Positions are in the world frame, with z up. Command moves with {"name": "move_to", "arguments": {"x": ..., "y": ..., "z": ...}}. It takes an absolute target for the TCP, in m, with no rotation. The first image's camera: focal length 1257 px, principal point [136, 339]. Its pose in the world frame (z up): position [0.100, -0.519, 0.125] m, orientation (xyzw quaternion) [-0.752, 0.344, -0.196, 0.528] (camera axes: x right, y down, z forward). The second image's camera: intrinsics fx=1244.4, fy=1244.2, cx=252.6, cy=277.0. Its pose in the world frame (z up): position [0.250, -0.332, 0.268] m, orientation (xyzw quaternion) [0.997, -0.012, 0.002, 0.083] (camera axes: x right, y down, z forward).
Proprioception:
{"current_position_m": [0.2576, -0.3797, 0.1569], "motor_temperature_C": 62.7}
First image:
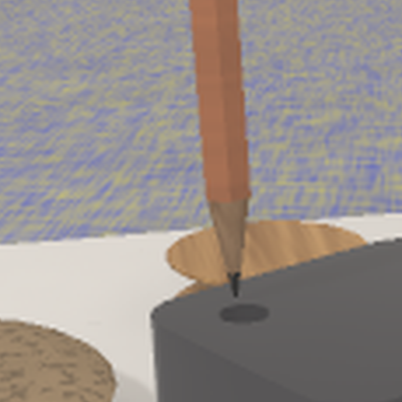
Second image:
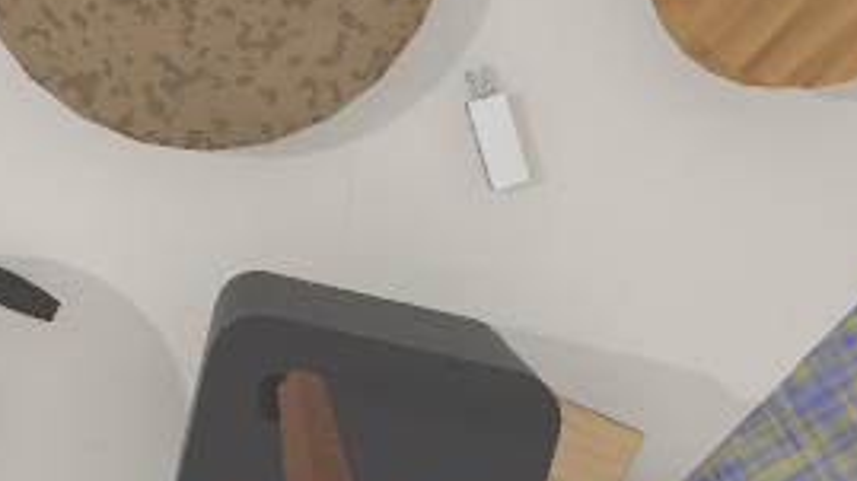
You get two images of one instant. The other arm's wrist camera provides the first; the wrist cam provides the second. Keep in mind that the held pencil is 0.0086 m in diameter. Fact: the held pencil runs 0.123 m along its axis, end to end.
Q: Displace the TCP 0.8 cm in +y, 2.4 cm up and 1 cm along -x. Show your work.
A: Now at [0.2576, -0.3797, 0.1569]
Move by [-0.0100, 0.0080, 0.0240]
x: 0.2576 - 0.0100 = 0.2476
y: -0.3797 + 0.0080 = -0.3717
z: 0.1569 + 0.0240 = 0.1809
So: {"name": "move_to", "arguments": {"x": 0.2476, "y": -0.3717, "z": 0.1809}}
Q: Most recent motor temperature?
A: 62.7 C
